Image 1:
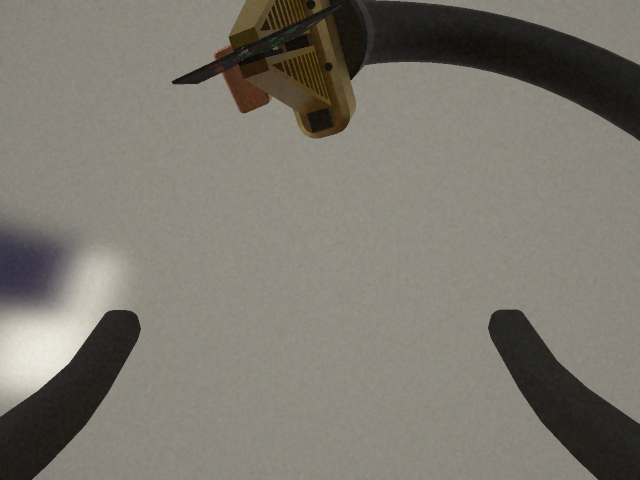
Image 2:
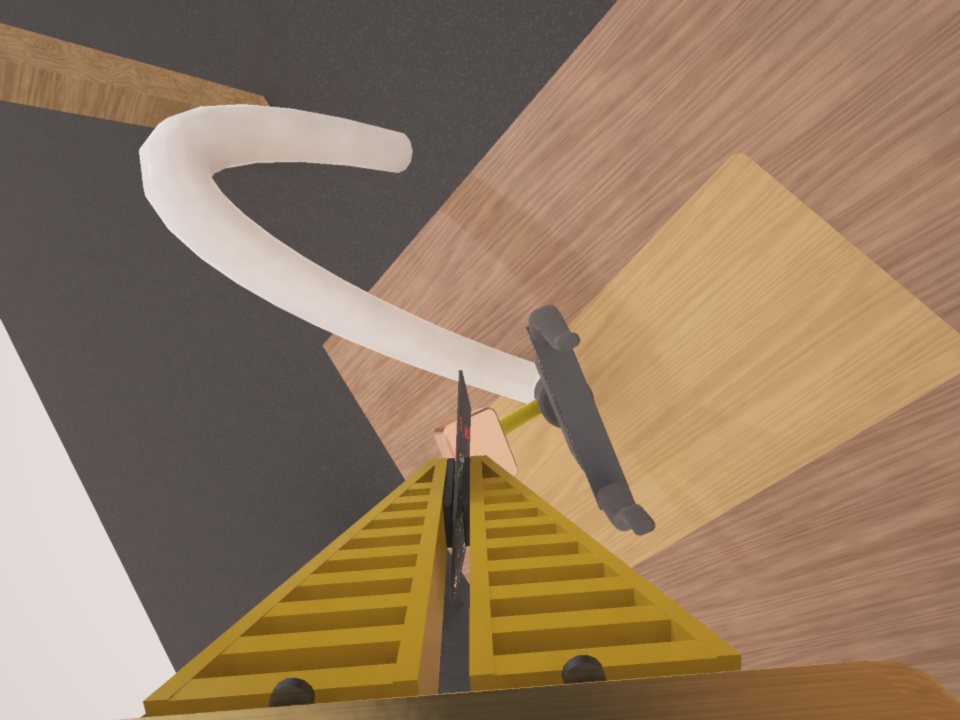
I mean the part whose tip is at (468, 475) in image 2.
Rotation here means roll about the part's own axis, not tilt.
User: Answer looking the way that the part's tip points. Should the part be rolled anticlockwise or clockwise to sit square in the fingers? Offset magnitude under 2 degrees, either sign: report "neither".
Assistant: Anticlockwise

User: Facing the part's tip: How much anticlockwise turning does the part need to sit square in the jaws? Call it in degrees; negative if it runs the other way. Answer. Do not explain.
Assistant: -6

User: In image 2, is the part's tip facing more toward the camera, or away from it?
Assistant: Away

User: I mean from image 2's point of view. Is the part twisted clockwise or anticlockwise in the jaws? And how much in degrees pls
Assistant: 6 degrees clockwise
